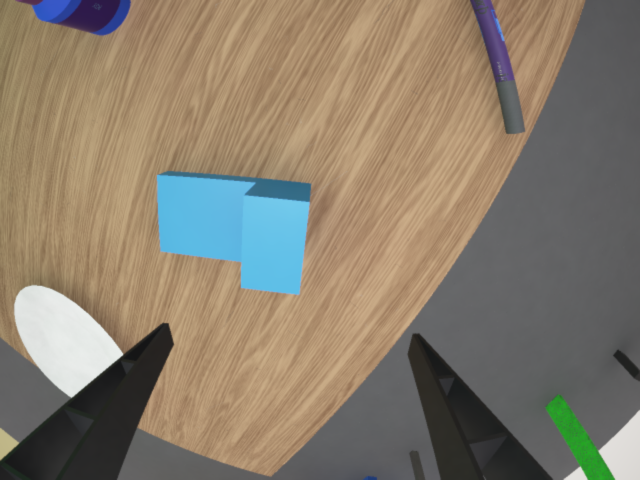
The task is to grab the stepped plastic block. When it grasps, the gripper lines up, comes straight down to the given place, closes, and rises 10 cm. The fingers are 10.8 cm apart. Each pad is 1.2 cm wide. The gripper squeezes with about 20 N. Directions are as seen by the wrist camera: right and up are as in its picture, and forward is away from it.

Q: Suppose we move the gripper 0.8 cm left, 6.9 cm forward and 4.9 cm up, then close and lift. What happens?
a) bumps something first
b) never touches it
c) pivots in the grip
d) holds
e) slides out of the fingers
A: d

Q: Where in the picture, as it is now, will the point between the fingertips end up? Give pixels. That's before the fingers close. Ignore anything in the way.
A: [285, 232]

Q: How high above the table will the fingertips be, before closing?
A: 3.6 cm

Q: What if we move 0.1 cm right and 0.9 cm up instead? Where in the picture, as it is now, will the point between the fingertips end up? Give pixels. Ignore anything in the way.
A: [288, 324]

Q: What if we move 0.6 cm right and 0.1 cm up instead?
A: [302, 341]

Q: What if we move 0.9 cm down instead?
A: [288, 363]

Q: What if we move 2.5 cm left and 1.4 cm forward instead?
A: [239, 332]

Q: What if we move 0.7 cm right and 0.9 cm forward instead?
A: [305, 337]

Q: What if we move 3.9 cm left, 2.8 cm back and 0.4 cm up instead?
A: [175, 351]

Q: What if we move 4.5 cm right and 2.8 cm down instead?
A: [388, 398]

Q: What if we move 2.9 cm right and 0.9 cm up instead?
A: [355, 323]
